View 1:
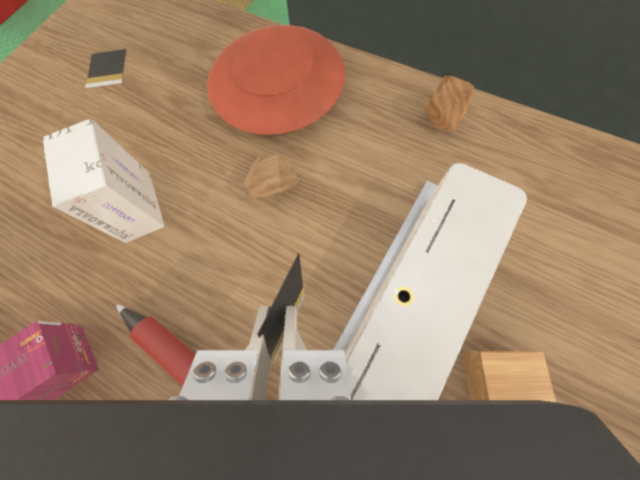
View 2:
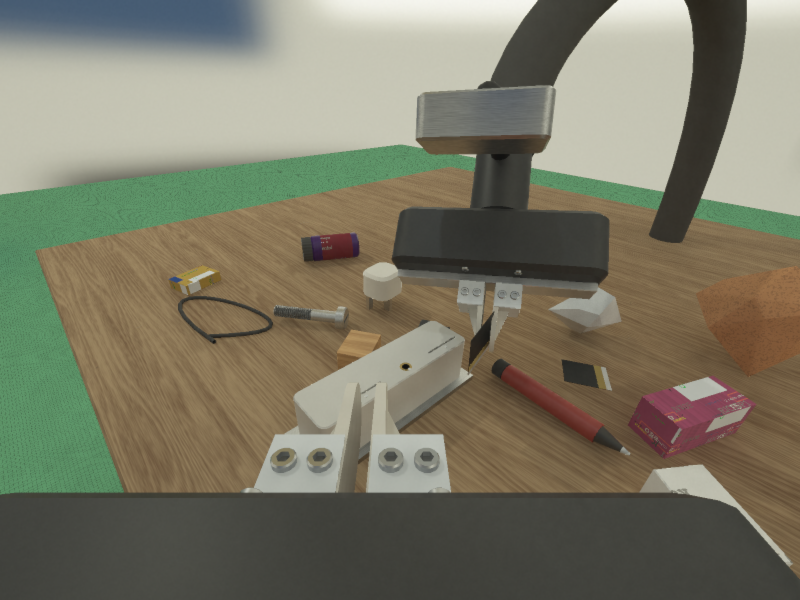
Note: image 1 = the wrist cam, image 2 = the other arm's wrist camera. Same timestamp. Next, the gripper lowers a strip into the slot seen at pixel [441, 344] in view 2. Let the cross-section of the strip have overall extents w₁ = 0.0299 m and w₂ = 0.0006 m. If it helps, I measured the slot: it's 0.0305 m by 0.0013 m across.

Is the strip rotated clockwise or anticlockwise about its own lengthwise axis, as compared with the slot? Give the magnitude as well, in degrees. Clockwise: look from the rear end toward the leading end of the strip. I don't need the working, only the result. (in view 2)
9.3° anticlockwise
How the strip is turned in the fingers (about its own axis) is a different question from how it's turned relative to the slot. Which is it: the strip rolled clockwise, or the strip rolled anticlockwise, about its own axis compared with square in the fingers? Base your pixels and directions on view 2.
clockwise
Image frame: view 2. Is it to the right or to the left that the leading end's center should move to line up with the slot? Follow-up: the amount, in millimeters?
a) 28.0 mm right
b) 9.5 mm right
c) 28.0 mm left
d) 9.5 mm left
c
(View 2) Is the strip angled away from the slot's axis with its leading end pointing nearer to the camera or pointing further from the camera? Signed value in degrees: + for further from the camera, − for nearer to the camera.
14.6
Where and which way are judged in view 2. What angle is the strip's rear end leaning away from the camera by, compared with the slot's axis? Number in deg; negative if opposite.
-14.6
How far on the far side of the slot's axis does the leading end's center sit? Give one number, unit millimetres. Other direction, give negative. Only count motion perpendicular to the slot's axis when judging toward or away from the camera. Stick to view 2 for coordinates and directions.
-20.7
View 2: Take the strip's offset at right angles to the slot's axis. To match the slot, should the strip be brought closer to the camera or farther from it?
Farther
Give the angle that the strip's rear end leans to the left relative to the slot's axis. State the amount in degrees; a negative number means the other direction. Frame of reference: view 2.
2.8
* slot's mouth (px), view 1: (361, 378)
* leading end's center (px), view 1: (289, 327)
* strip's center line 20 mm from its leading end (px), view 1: (284, 310)
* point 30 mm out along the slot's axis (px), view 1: (369, 387)
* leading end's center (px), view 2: (478, 360)
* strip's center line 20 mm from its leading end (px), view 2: (481, 342)
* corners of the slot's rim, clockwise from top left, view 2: (427, 352), (454, 336), (455, 337), (428, 353)
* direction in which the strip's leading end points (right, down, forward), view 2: [0.08, 0.71, 0.70]
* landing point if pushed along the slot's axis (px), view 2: (477, 368)
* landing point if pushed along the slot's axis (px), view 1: (291, 328)
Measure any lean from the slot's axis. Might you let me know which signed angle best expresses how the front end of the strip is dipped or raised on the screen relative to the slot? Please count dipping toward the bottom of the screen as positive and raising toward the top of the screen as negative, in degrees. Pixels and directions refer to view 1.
+14.7°
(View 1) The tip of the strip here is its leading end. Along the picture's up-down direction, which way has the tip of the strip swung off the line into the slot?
Downward
